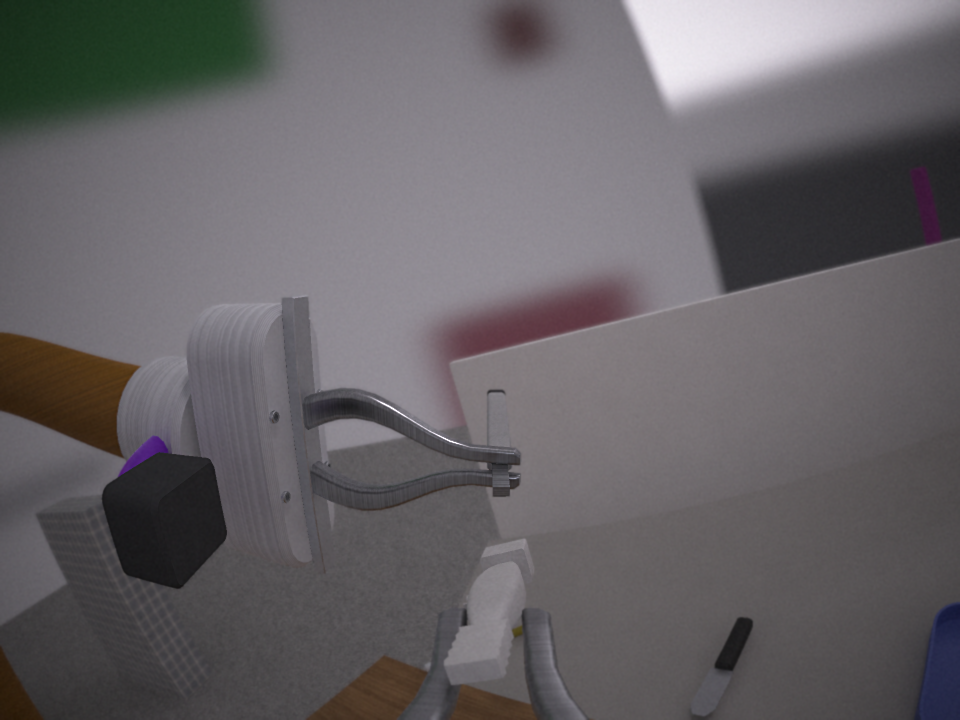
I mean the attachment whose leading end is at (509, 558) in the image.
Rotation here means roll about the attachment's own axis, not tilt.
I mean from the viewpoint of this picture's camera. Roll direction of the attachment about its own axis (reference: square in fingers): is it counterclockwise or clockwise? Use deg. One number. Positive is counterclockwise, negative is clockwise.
16
